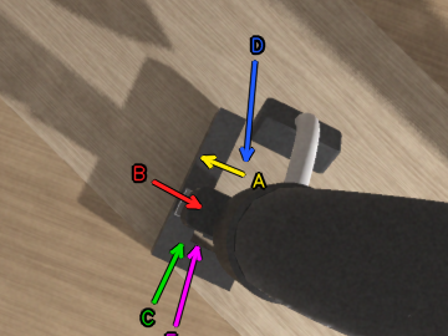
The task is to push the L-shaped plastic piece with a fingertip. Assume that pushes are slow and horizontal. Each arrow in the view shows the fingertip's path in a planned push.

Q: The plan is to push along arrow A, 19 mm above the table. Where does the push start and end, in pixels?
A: From (243, 174) to (203, 158)

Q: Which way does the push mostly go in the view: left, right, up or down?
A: left

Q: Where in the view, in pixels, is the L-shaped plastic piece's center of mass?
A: (199, 207)

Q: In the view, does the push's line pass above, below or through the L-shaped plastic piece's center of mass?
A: Above it

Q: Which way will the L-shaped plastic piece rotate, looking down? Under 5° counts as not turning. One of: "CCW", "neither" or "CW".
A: CCW
